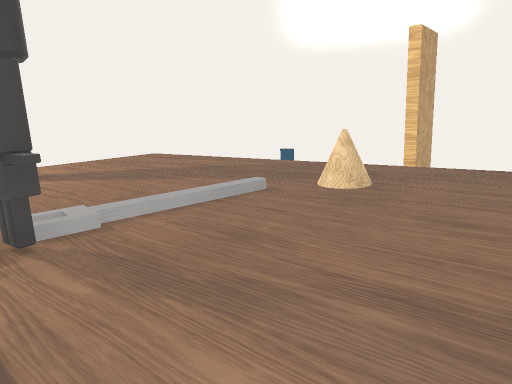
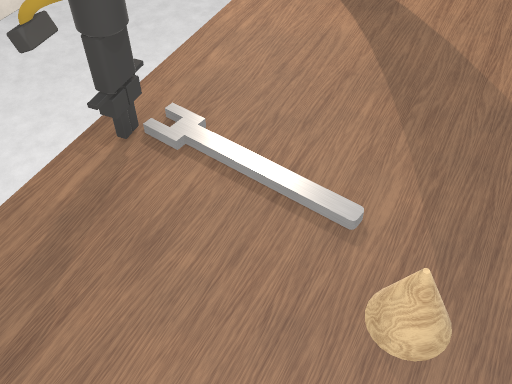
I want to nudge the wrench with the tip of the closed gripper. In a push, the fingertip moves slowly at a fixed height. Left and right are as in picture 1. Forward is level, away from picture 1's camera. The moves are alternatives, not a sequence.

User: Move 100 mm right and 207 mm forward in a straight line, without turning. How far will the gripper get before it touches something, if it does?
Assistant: About 9 mm

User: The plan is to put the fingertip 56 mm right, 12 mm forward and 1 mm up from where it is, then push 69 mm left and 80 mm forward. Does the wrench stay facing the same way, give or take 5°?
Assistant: No

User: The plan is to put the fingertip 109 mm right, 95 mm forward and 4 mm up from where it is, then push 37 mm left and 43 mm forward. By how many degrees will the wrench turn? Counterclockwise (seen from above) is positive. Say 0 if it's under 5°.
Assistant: 20

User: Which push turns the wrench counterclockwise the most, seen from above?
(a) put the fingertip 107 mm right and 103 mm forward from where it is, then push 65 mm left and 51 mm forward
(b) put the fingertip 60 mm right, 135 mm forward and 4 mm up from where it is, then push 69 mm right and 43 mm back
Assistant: (a)

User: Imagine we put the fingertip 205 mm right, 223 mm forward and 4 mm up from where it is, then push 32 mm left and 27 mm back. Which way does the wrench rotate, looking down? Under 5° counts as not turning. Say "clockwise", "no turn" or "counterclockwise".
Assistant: no turn

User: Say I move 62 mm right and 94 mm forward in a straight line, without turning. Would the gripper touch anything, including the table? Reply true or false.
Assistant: true

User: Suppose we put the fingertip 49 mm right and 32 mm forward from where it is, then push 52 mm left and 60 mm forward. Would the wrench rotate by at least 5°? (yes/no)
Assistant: yes

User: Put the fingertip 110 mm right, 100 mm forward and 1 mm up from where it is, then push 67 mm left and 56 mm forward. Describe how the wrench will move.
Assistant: It slides, and turns counterclockwise by about 35° (seen from above).

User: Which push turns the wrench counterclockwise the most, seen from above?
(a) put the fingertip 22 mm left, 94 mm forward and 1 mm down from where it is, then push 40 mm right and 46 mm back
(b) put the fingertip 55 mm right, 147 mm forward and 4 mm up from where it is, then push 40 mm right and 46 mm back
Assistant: (a)

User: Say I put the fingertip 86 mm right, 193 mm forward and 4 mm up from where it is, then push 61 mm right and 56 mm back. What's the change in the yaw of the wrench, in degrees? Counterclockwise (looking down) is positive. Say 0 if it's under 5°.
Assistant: -21

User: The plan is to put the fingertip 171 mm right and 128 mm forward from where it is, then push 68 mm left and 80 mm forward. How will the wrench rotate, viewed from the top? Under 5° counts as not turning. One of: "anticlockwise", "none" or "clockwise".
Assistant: anticlockwise

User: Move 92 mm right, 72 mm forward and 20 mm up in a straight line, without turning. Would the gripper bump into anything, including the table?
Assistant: Yes.

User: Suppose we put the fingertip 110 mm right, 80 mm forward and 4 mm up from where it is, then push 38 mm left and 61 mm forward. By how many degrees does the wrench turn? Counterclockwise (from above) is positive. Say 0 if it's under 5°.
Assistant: 17
